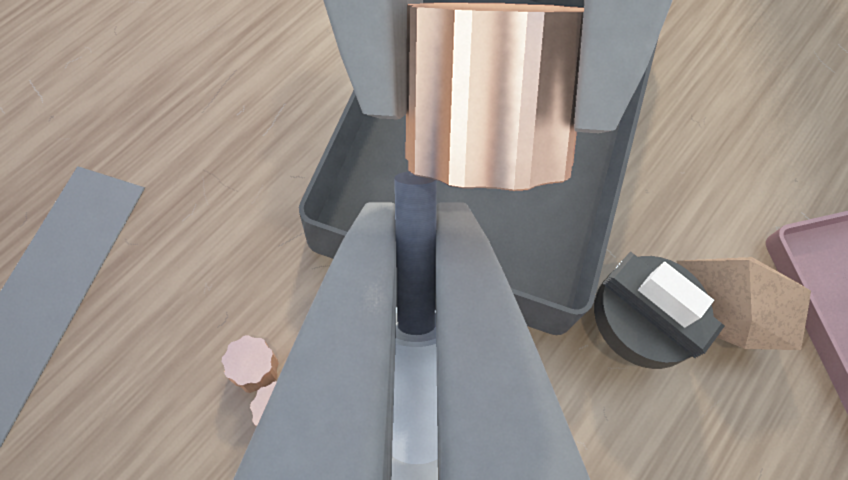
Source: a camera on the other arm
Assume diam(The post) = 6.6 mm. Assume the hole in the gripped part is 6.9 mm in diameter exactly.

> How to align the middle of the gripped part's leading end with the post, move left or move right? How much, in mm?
Left, 11.1 mm

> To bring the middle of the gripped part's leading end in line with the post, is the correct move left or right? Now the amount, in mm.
Left, 11.1 mm

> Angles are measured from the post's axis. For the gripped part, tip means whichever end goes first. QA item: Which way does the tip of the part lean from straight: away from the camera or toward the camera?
The tip leans 2° toward the camera.

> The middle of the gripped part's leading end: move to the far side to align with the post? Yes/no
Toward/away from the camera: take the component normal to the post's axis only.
Yes

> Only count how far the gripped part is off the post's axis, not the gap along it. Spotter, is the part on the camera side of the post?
Yes
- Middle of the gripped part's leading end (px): (488, 165)
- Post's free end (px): (415, 177)
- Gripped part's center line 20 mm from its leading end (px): (496, 26)
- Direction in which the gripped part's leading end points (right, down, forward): [-0.02, 0.93, 0.38]
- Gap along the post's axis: 2.8 mm
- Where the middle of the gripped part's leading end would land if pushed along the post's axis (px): (487, 183)
